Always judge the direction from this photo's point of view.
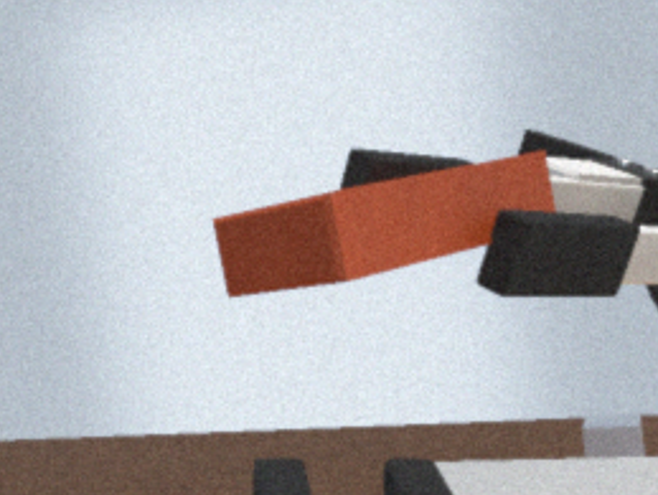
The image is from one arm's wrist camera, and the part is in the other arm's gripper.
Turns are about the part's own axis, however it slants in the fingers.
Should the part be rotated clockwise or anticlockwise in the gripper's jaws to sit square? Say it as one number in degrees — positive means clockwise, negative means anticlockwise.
+26
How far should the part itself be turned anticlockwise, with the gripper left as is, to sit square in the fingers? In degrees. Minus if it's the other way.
-26
